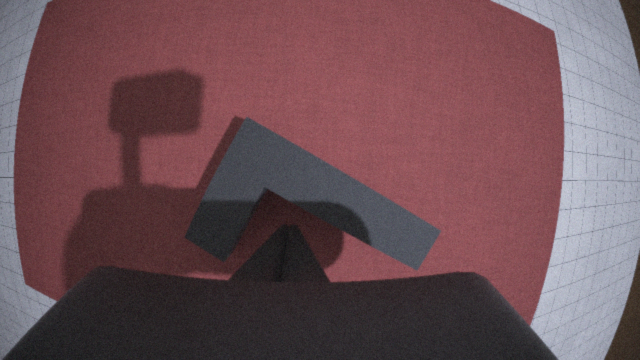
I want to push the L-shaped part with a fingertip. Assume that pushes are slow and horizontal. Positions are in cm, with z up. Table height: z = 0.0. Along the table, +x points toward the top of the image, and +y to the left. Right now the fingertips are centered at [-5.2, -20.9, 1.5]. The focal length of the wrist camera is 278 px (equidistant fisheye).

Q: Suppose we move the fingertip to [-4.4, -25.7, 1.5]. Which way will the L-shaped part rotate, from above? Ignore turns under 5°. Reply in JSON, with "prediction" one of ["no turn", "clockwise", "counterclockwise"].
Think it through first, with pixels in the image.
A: The push goes from [289, 237] to [372, 222].
In the image, it goes mostly right.
The center of mass is at [304, 200].
The push's line passes below the center of mass.
Pushing right, below the center of mass, turns it counterclockwise.
Answer: {"prediction": "counterclockwise"}
